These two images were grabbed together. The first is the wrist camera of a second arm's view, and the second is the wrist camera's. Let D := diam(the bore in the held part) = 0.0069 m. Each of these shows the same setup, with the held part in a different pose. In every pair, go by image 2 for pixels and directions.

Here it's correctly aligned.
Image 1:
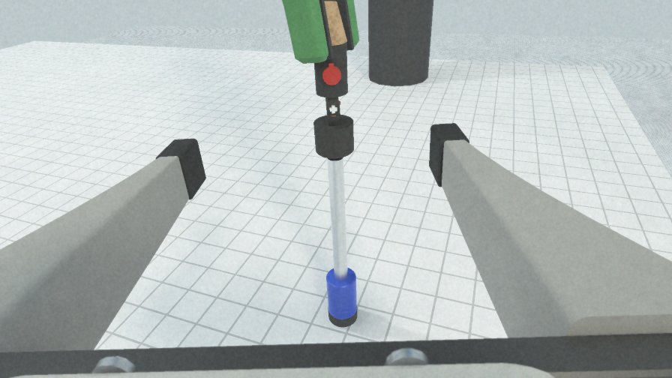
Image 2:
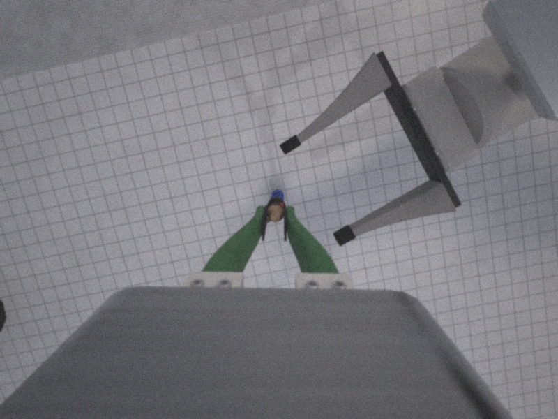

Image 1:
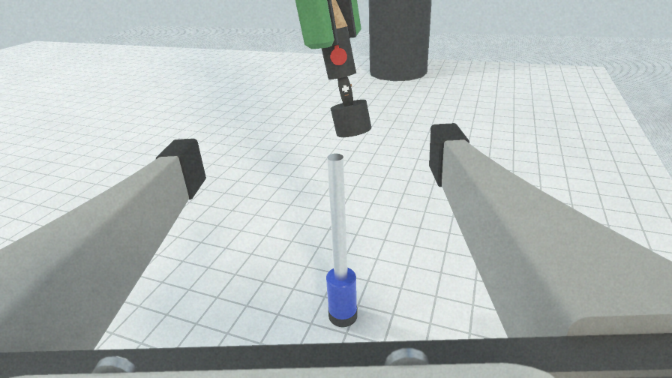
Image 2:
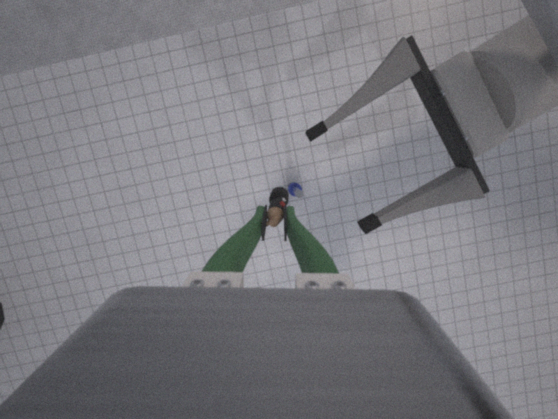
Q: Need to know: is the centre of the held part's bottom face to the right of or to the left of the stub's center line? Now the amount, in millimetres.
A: Left, 16.1 mm
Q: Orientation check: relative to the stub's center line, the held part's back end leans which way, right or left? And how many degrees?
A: Left, 4°
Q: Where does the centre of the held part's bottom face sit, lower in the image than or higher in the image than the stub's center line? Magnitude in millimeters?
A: Lower, 0.7 mm
